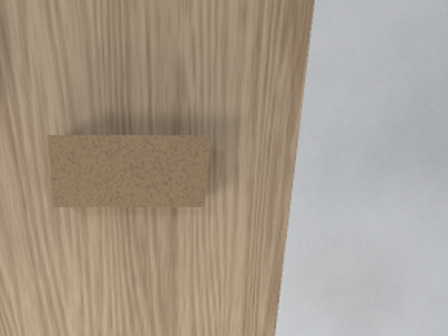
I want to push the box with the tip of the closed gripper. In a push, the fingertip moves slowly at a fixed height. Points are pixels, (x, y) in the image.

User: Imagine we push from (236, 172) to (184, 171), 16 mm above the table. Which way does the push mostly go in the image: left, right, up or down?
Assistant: left

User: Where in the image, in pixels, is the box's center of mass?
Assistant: (128, 171)

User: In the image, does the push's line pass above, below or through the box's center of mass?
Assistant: Through it

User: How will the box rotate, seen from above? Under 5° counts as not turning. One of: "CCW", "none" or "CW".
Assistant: none
